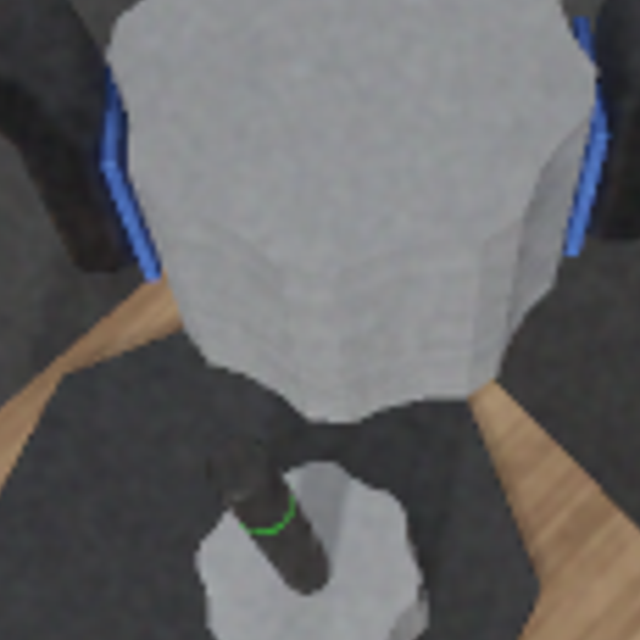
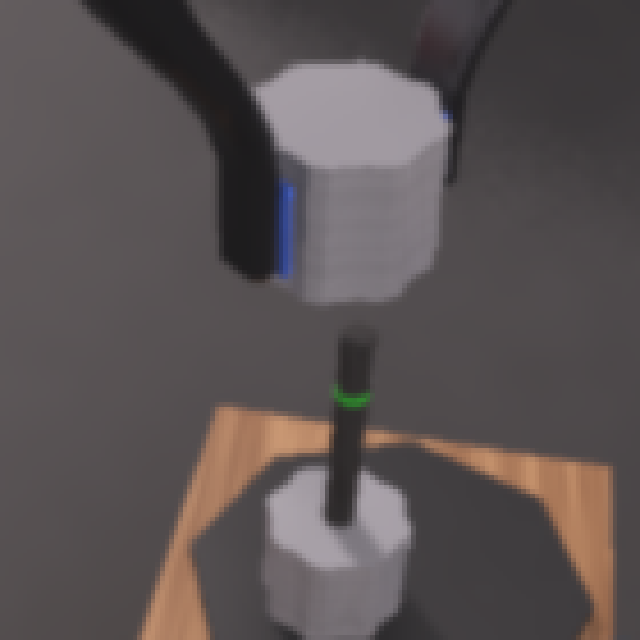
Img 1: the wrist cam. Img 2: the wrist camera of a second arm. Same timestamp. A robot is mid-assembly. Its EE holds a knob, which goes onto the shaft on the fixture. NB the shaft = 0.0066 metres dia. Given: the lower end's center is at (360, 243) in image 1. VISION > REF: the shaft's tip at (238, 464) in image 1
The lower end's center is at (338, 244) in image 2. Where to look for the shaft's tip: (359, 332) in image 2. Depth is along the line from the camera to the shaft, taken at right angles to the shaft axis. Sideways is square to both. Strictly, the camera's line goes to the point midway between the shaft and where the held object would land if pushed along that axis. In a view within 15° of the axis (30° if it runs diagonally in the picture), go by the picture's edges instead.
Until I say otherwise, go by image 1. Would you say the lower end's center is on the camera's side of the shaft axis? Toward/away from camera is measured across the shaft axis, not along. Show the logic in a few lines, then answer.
Image 1: lower end at (360, 243), shaft at (238, 464)
Image 2: lower end at (338, 244), shaft at (359, 332)
Let g be the gap along the axis, d the offset away from image 1's camera, and s the offset to the right in image 1
s ≈ 16.7 mm
In image 1 it looks 9.1 mm out along the axis: 0.35 g + 0.92 d - 0.18 s = 9.1
In image 2 it looks 12.9 mm out along the axis: 0.79 g - 0.25 d - 0.56 s = 12.9
Solving: g = 28.9 mm, d = 2.2 mm
So: no
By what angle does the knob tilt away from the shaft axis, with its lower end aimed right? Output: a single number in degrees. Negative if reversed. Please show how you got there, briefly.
Lower end at (360, 243)
20 mm back along its center line: (351, 93)
If it were straight, that would be at (328, 102)
The difference has a component of 24.9 px right
At about 16.02 px/mm, that's 24.9 / 16.02 = 1.6 mm
Its upper end leans asin(1.6 / 20) = 5° that way, so its lower end points left
So: -5
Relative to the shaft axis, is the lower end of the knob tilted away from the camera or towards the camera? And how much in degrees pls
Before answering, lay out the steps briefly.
If it were straight, the knob would be seen about 27° from end-on
It's seen about 28° from end-on
Its upper end leans 28 - 27 = 1° away from the camera, so its lower end points towards the camera
So: 1° towards
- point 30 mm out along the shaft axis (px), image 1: (162, 348)
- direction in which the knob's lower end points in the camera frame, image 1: [0.05, 0.24, 0.97]
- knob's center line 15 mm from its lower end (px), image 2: (343, 163)
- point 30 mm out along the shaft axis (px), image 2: (376, 187)
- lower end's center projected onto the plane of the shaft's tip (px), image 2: (324, 387)
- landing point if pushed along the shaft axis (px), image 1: (390, 377)
